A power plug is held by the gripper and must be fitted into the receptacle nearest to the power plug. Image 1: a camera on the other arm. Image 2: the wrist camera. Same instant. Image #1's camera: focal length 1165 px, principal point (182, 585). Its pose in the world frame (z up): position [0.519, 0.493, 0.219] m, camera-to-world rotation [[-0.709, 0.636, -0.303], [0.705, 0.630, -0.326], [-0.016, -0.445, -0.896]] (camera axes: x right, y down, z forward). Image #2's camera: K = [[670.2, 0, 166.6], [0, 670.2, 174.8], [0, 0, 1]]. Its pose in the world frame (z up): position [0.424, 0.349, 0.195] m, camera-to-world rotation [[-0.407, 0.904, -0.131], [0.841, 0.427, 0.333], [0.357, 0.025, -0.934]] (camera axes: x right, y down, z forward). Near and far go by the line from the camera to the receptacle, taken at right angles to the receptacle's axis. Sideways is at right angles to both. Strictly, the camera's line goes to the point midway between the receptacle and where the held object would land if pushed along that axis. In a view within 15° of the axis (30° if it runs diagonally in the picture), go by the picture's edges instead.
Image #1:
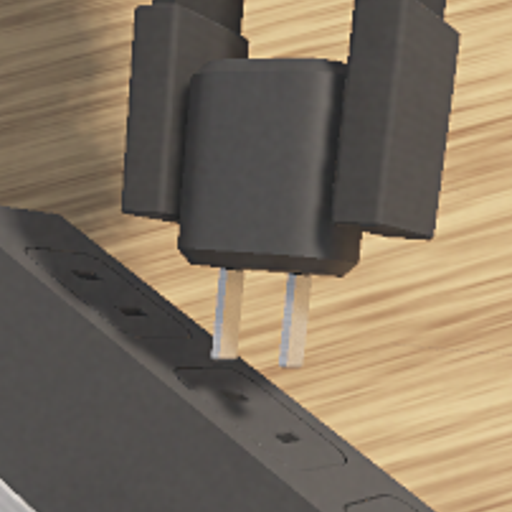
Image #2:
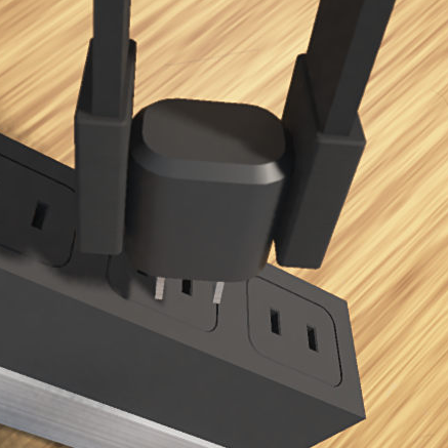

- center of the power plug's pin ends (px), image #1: (256, 363)
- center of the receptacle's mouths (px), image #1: (262, 416)
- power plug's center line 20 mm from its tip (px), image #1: (268, 240)
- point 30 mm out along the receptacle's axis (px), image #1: (349, 270)
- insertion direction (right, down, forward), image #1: [-0.47, 0.76, 0.46]
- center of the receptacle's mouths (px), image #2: (165, 271)
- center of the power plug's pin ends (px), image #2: (187, 290)
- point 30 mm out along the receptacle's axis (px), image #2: (239, 203)
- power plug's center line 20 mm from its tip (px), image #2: (197, 230)
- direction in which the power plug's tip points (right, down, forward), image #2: [-0.08, 0.73, 0.68]
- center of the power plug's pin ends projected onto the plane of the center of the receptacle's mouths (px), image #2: (160, 313)
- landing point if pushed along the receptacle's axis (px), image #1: (225, 418)

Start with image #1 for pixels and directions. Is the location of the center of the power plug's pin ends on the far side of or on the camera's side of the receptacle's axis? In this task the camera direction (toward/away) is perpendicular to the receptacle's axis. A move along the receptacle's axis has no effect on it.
camera's side

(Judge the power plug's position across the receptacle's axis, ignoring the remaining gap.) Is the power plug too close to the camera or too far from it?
Too close

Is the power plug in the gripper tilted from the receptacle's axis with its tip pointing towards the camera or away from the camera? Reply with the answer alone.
towards

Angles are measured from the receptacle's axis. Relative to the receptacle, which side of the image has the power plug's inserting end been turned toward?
Right
